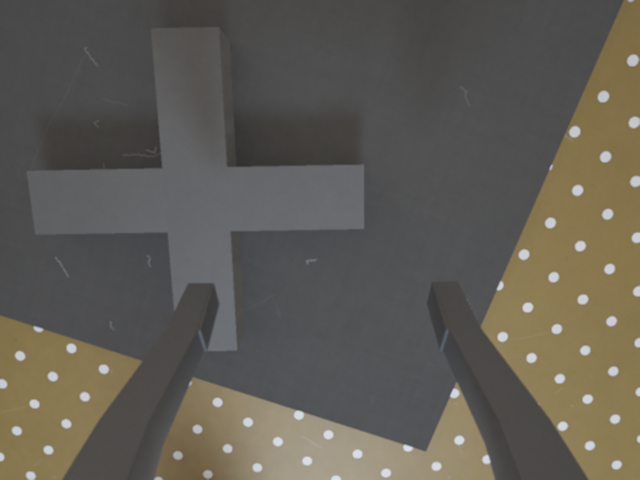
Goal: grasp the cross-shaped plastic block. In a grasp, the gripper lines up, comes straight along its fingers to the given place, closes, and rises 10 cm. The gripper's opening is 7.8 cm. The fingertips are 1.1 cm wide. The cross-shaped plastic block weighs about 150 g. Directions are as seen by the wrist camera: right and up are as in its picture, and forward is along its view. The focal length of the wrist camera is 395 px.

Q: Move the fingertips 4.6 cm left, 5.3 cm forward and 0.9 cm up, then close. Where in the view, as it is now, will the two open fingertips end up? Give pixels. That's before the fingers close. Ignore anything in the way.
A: (152, 260) and (307, 260)

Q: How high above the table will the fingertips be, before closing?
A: 1.2 cm

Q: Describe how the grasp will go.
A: It's held firmly, and lifts cleanly.

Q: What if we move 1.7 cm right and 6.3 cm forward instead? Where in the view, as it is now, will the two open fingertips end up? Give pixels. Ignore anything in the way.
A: (280, 277) and (428, 276)

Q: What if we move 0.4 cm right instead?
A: (227, 293) and (439, 292)

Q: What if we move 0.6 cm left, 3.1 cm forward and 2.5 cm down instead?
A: (220, 340) and (395, 340)

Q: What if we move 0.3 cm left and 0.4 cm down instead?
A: (207, 305) and (419, 304)
